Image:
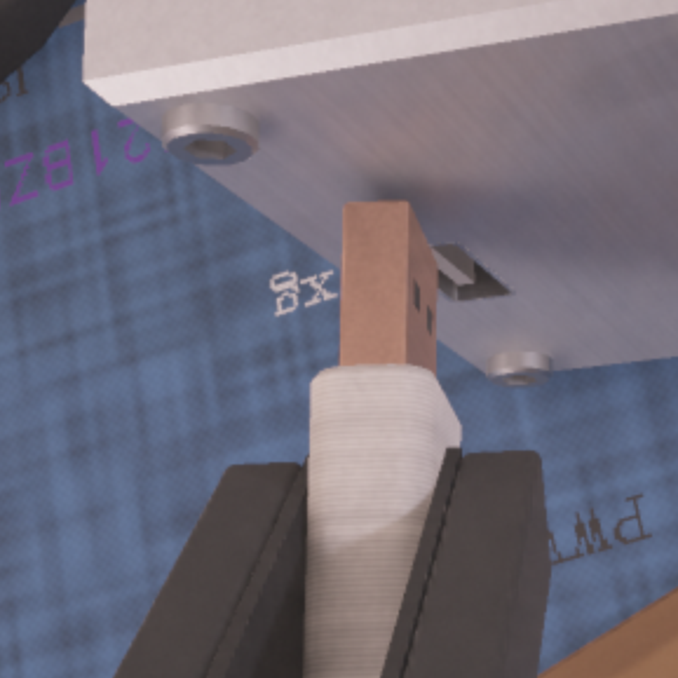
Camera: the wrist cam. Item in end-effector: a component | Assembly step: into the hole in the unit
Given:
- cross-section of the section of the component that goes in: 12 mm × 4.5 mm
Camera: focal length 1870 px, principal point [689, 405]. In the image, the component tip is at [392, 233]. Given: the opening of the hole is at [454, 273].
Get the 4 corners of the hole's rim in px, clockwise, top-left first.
[391, 251], [454, 242], [513, 293], [454, 301]
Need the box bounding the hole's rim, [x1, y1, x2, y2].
[391, 242, 513, 301]
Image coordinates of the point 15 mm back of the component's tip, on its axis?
[388, 439]
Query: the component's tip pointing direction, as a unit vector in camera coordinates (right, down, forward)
[-0.03, -0.96, 0.28]
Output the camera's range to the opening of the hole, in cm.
14.6 cm
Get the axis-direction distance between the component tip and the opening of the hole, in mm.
1.6
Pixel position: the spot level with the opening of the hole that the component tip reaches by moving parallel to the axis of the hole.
[392, 211]
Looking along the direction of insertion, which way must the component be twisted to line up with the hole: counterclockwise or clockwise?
counterclockwise
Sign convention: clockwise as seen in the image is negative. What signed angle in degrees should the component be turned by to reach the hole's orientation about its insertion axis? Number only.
13
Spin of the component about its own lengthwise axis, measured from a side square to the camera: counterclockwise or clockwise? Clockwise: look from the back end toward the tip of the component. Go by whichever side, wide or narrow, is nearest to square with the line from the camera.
Counterclockwise
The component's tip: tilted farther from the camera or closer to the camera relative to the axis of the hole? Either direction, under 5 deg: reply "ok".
ok
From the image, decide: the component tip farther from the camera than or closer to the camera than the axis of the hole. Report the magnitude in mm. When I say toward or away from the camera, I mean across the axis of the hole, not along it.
13.0 mm closer
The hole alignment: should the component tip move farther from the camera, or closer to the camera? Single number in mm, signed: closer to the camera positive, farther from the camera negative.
-13.0
